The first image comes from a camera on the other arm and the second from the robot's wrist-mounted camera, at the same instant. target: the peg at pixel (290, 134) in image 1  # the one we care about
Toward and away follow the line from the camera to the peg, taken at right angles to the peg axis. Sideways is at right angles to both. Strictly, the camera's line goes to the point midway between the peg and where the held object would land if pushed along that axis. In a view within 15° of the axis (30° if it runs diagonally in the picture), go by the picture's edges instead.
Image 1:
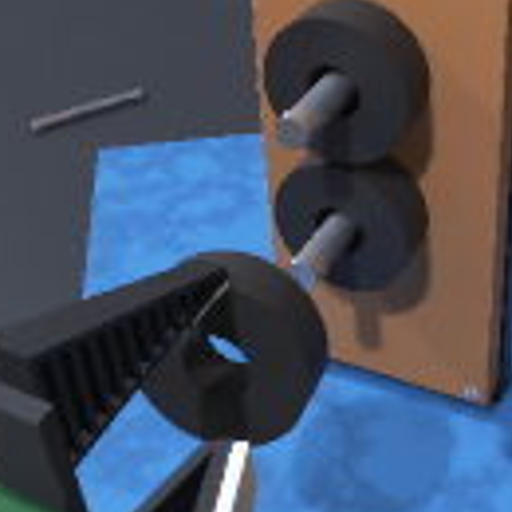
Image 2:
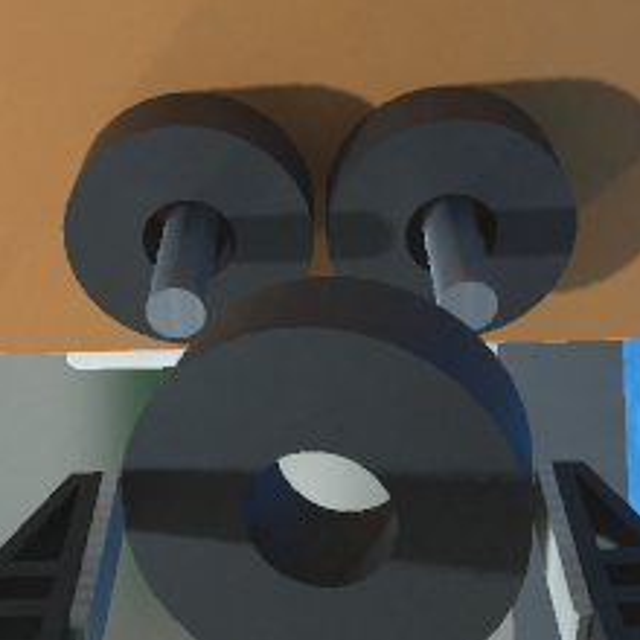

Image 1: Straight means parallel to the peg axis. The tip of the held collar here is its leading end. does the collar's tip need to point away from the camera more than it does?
no
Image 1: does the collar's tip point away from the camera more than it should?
yes
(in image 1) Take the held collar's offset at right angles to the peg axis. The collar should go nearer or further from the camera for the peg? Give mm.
Nearer, 16.5 mm.
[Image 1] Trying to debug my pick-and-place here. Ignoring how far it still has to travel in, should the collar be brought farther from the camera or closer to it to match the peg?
Closer
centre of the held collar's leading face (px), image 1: (239, 333)
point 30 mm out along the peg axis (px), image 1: (237, 187)
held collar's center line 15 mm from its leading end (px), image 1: (219, 362)
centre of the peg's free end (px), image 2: (175, 313)
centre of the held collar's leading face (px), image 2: (343, 450)
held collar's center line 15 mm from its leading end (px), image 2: (324, 508)
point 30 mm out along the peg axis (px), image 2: (157, 414)
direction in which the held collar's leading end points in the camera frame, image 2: [0.18, -0.33, 0.93]
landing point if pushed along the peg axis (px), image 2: (334, 254)
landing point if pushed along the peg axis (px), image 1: (329, 224)
